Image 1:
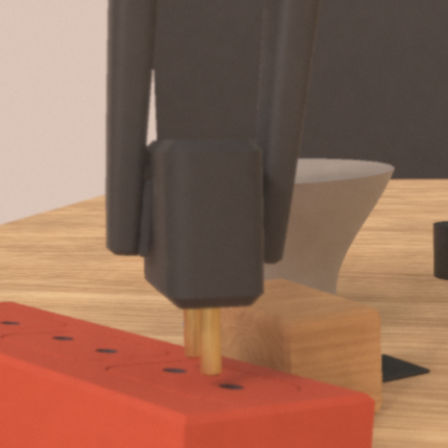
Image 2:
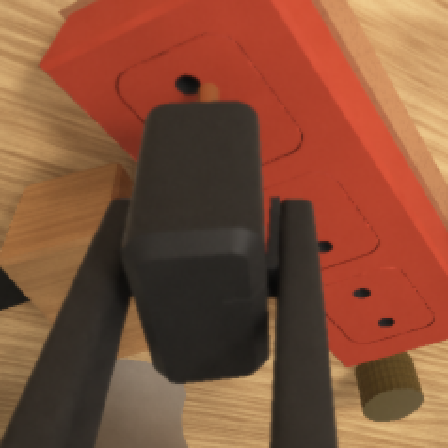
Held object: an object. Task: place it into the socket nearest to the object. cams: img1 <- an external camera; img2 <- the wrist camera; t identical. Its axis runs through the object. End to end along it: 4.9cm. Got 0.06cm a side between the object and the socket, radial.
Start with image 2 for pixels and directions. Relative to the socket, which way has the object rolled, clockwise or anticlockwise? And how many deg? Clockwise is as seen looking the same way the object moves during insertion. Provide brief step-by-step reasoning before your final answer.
Across its tip, its midline runs from (202, 124) to (221, 123)
Matched to the socket, that would run from (204, 128) to (220, 120)
So it's rolled about 29° clockwise
Answer: Clockwise, 29°
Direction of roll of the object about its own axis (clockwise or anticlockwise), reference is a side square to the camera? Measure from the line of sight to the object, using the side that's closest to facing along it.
Anticlockwise
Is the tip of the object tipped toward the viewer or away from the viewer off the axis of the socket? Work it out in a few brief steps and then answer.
Tip at (212, 124)
30 mm back along its center line: (208, 230)
If it were straight, that would be at (192, 232)
The difference has a component of 3.4 px toward the viewer
At about 3.5 px/mm, that's 3.4 / 3.5 = 1.0 mm
Its rear end leans asin(1.0 / 30) = 2° that way, so its tip points away from the viewer
Answer: Away
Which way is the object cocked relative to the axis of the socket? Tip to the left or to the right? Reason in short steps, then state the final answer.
Tip at (212, 124)
30 mm back along its center line: (208, 230)
If it were straight, that would be at (192, 232)
The difference has a component of 15.4 px to the right
At about 5.6 px/mm, that's 15.4 / 5.6 = 2.8 mm
Its rear end leans asin(2.8 / 30) = 5° that way, so its tip points to the left
Answer: Left
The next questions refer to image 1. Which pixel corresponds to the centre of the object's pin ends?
(202, 365)
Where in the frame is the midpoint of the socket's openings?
(202, 378)
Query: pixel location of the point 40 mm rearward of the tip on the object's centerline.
(198, 181)
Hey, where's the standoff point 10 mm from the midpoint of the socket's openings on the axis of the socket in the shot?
(205, 332)
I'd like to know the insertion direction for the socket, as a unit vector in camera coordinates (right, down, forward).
[-0.07, 1.00, 0.00]
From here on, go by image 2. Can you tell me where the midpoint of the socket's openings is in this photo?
(213, 115)
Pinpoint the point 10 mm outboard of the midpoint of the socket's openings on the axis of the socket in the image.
(207, 145)
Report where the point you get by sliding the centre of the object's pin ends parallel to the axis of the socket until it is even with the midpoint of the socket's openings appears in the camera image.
(213, 116)
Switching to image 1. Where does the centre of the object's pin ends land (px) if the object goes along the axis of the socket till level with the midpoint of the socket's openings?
(201, 378)
